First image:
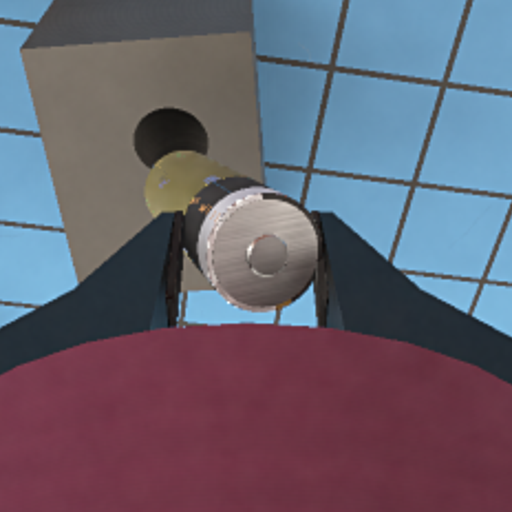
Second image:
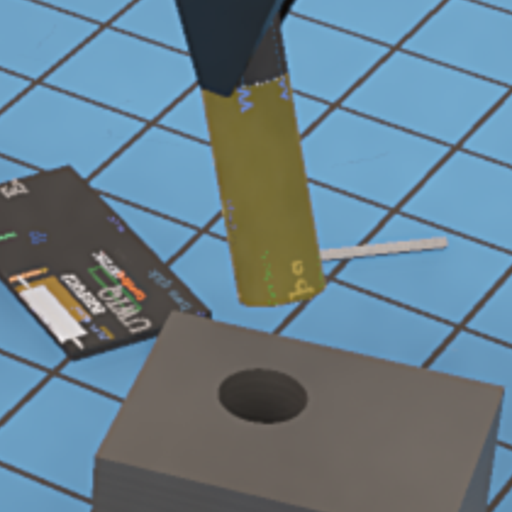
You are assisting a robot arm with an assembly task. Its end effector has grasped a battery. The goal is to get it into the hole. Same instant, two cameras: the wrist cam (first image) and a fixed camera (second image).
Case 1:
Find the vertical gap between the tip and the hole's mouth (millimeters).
23
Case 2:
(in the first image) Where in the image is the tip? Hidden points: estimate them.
[184, 190]
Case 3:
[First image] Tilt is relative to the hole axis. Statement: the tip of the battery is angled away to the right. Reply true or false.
false
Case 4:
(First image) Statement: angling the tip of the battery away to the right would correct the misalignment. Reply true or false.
true
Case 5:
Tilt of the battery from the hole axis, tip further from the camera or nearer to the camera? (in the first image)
further
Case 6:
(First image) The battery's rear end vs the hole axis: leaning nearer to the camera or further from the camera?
nearer
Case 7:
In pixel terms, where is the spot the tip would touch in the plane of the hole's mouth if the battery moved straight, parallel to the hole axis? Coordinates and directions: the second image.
[273, 384]
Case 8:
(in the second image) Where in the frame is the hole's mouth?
[262, 395]
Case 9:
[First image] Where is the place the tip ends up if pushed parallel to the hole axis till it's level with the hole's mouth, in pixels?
[190, 145]
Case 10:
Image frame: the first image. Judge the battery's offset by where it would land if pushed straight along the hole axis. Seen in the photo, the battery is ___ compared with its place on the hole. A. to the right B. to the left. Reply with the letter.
A
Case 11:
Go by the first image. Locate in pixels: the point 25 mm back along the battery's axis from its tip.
[208, 209]
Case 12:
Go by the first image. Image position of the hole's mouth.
[171, 142]
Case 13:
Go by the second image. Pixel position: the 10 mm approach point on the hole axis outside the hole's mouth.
[266, 357]
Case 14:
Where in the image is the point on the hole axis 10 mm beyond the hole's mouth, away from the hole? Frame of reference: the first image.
[167, 161]
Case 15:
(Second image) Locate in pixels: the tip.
[282, 296]
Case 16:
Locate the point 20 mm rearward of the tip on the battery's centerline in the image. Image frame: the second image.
[266, 202]
